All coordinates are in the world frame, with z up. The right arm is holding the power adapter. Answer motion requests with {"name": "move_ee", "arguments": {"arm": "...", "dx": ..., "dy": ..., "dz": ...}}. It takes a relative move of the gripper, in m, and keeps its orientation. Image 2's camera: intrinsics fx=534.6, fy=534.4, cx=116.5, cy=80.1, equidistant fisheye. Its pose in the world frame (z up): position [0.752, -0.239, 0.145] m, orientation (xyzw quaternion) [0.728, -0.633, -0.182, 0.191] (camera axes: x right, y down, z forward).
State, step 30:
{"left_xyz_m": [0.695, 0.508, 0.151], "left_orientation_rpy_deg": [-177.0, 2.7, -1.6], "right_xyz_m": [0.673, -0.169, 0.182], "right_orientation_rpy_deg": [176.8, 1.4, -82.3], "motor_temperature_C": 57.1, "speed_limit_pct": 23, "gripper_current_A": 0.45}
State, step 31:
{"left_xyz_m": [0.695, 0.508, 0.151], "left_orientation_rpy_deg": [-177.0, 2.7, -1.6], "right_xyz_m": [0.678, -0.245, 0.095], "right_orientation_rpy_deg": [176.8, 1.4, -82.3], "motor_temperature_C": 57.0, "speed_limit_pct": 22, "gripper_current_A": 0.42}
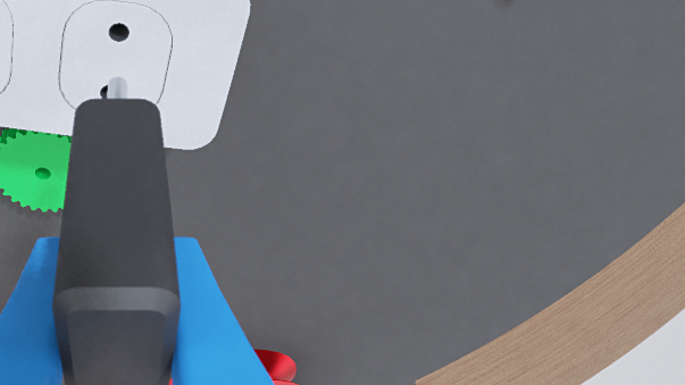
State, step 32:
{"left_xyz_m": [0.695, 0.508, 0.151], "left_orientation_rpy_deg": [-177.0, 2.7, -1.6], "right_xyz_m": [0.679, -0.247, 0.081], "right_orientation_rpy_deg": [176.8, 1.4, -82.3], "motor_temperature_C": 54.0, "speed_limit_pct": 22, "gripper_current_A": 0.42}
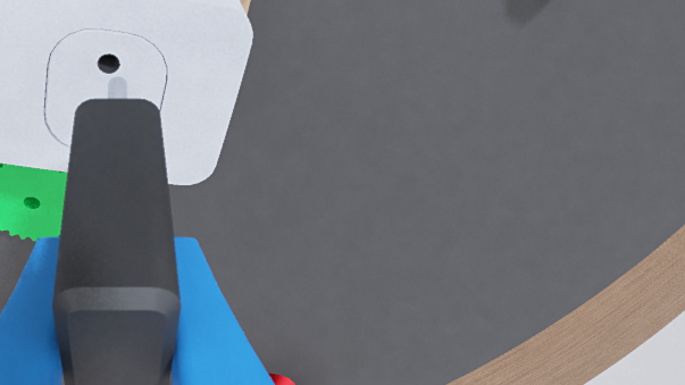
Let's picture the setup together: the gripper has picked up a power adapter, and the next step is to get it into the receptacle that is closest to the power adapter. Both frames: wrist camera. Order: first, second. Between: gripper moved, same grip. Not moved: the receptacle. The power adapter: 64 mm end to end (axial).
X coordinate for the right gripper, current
0.679 m
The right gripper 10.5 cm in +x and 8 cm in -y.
{"name": "move_ee", "arguments": {"arm": "right", "dx": 0.105, "dy": -0.080, "dz": 0.000}}
